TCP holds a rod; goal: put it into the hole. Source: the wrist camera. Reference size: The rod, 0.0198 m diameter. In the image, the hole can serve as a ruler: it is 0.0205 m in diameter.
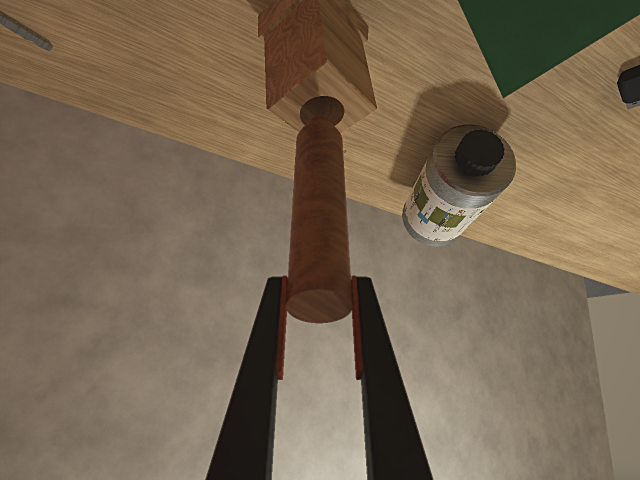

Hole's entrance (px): [322, 113]
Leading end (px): [319, 125]
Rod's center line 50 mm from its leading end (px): [319, 206]
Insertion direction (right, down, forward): [-0.09, -0.87, 0.48]
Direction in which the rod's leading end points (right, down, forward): [0.00, -0.77, 0.64]
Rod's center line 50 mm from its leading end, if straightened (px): [330, 221]
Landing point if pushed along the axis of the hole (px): [318, 113]
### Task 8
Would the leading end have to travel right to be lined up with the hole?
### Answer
Yes
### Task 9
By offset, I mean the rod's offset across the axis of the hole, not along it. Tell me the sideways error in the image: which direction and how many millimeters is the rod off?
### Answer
Left, 2 mm
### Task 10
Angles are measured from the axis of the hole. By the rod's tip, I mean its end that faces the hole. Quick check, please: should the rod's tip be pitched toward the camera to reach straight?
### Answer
Yes
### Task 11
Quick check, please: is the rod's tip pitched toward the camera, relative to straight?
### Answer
No
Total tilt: 12.1 deg
